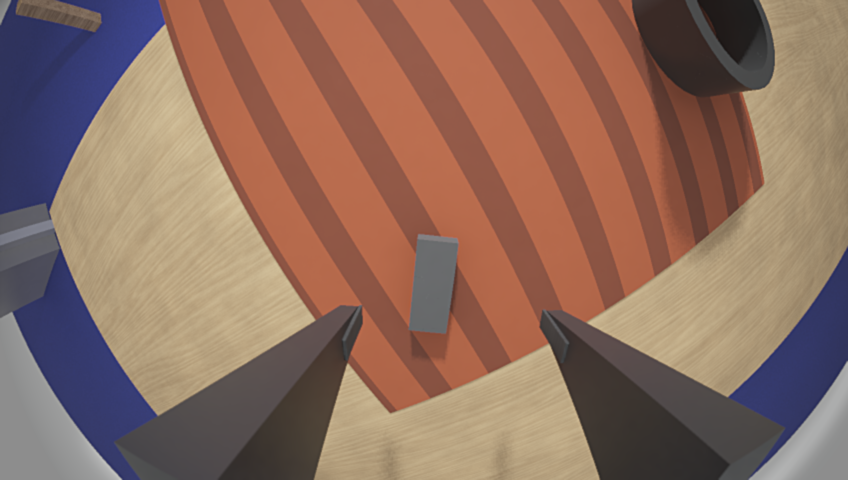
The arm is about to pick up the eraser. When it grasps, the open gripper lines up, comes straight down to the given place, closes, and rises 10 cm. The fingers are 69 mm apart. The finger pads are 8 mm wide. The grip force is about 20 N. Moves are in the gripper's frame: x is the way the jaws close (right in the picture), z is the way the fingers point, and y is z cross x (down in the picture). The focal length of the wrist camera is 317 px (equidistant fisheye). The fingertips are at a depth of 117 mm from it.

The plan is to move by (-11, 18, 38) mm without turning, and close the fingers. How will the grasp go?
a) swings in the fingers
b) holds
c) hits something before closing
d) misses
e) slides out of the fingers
d

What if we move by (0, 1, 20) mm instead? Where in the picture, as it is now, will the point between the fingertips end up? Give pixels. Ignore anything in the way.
(450, 299)

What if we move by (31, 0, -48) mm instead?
(578, 398)

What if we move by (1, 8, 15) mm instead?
(451, 318)

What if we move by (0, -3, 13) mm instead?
(452, 296)
